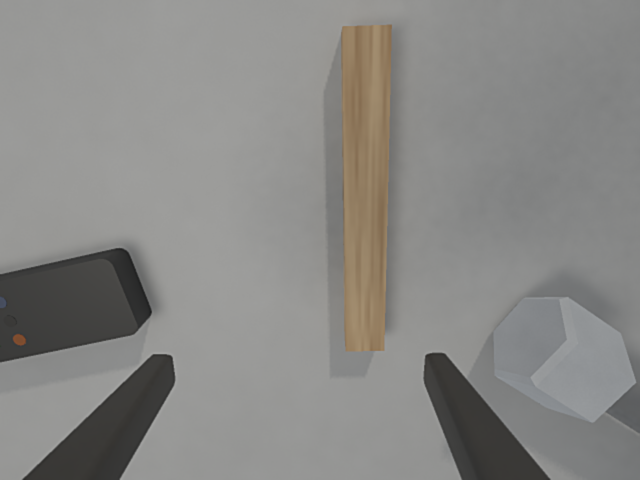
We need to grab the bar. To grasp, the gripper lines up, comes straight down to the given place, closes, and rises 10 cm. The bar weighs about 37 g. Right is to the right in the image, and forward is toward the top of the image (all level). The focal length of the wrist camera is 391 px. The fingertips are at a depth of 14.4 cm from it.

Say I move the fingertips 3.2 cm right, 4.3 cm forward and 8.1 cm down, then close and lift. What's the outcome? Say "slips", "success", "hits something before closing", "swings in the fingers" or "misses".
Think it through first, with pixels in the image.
Open fingertips: (280, 206) and (454, 205)
Their height above the table: 0.8 cm
Way in: clear.
The fingers overlap it by 0.8 cm from their tips.
Width at the pads: 2.1 cm
Once gripped, the pads press on it head-on.
Weight: about 37 g
Center of mass: (364, 204), 0.1 cm horizontally from the middle of where it's gripped
The pads can hold that.
Answer: success

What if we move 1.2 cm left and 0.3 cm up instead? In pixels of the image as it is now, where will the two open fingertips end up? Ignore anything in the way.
(137, 373) and (391, 372)

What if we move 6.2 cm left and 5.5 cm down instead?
(93, 301) and (274, 300)

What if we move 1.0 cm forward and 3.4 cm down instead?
(200, 302) and (408, 301)

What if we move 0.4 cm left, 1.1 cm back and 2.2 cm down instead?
(186, 360) and (400, 359)

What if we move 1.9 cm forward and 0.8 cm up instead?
(158, 334) and (434, 333)

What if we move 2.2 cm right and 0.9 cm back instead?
(235, 388) and (481, 387)

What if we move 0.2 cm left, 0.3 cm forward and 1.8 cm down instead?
(185, 335) and (409, 334)

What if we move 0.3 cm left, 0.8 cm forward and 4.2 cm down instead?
(198, 297) and (396, 296)
